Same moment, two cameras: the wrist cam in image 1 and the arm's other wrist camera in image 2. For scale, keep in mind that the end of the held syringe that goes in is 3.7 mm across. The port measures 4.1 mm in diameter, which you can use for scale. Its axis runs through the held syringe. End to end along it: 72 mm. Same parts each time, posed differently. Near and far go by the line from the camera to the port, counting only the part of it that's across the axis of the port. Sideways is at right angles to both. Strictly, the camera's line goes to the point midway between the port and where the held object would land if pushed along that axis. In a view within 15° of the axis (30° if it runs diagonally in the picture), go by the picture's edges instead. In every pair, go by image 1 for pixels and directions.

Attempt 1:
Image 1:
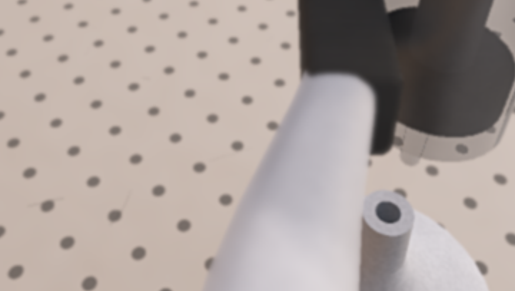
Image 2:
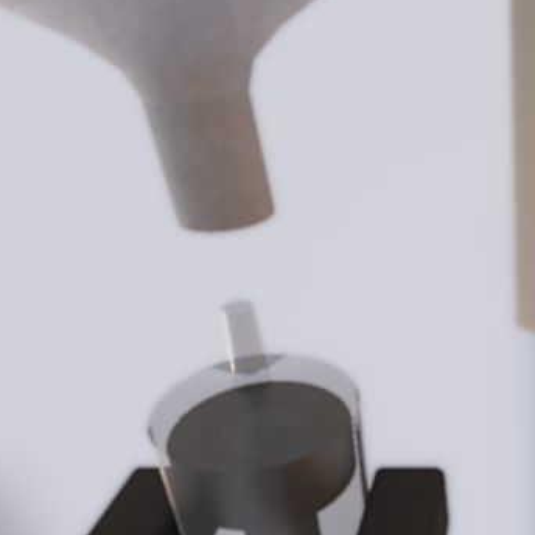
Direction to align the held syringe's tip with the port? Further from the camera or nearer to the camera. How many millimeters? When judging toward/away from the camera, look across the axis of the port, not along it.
3 mm nearer

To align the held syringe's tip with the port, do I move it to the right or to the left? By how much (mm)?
2 mm left

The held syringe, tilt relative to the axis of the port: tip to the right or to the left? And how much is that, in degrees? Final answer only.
3 deg left

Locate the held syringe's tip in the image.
(409, 158)

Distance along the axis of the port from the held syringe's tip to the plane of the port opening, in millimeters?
10 mm

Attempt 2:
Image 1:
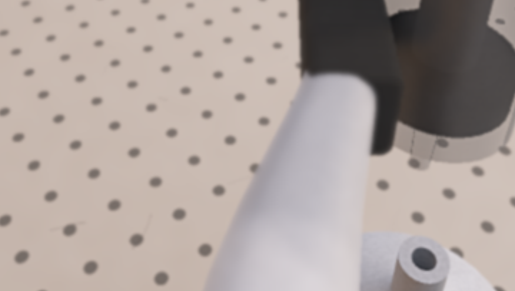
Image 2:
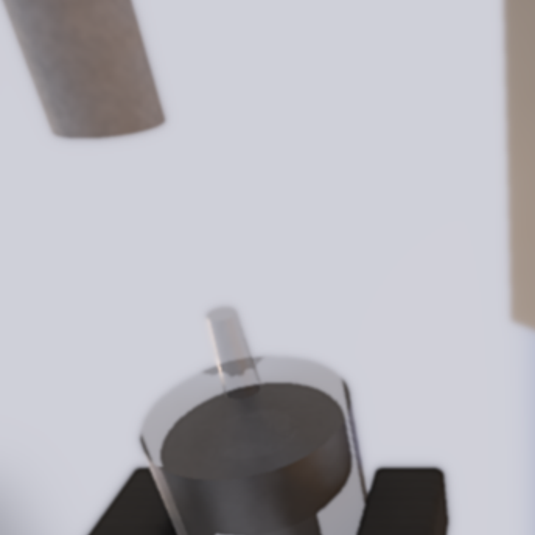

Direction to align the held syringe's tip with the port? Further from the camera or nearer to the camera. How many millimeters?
2 mm nearer

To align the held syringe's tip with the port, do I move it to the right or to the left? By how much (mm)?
4 mm right

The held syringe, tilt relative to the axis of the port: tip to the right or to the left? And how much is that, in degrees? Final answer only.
0 deg

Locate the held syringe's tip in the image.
(419, 163)

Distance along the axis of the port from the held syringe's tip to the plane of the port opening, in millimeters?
19 mm

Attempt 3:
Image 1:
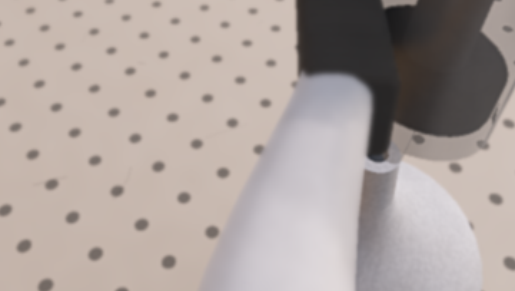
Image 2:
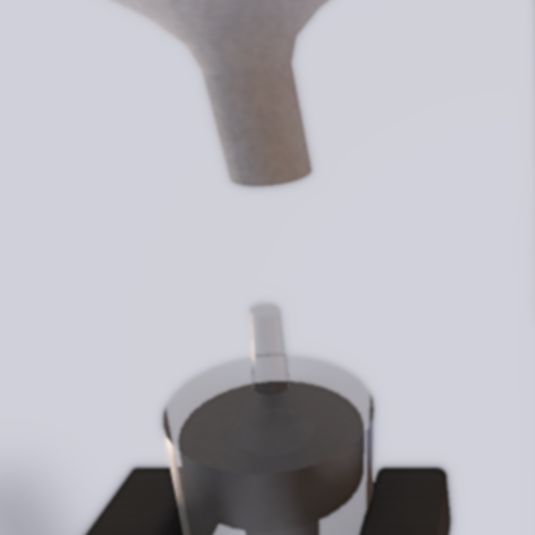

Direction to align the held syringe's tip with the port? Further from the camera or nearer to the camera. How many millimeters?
9 mm further

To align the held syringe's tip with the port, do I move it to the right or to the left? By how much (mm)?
2 mm left

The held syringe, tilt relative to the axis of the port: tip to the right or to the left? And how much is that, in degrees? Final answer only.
9 deg left

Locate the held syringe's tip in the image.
(391, 156)

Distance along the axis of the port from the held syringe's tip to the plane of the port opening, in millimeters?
11 mm

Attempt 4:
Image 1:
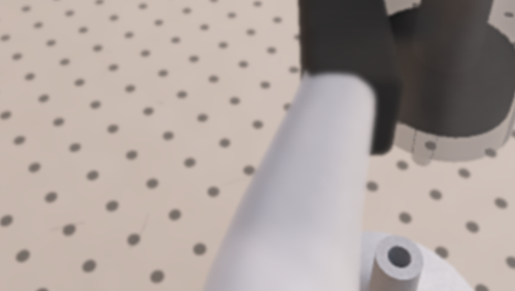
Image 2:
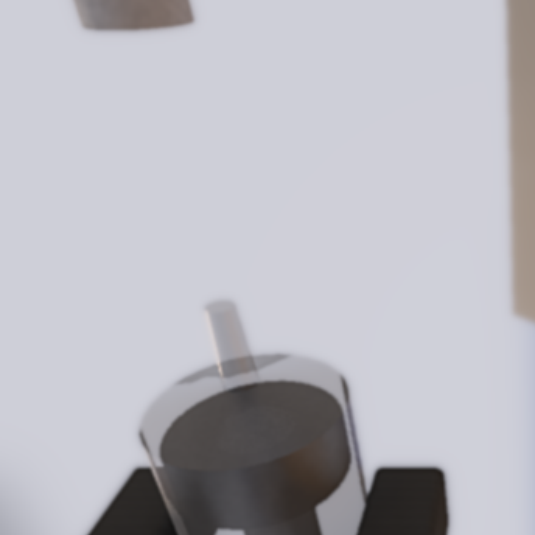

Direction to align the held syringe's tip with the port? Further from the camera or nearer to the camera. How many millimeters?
0 mm

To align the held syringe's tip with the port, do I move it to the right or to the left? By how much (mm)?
0 mm

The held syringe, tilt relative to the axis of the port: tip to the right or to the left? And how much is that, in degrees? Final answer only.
0 deg

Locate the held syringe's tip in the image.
(421, 158)

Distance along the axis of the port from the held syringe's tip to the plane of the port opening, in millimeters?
25 mm
